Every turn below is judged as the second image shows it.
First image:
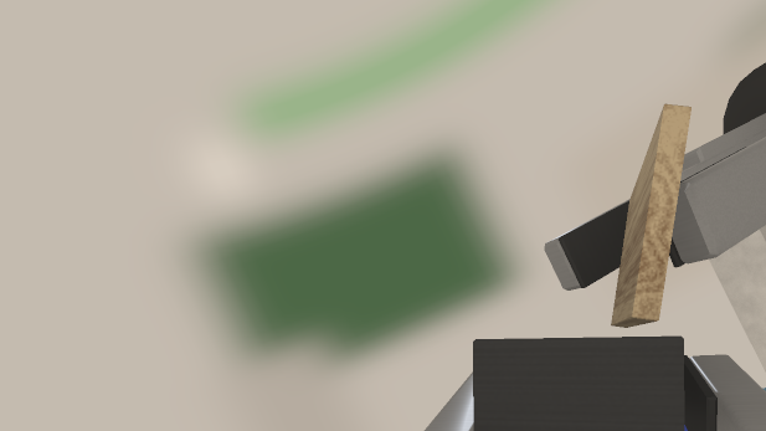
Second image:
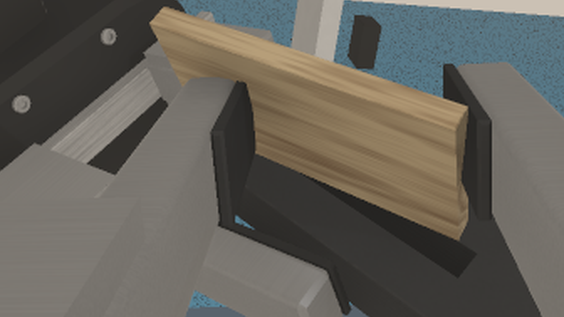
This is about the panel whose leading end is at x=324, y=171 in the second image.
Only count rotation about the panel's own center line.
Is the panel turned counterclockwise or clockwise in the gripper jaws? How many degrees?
30° clockwise

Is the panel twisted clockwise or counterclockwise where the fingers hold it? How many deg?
30° clockwise
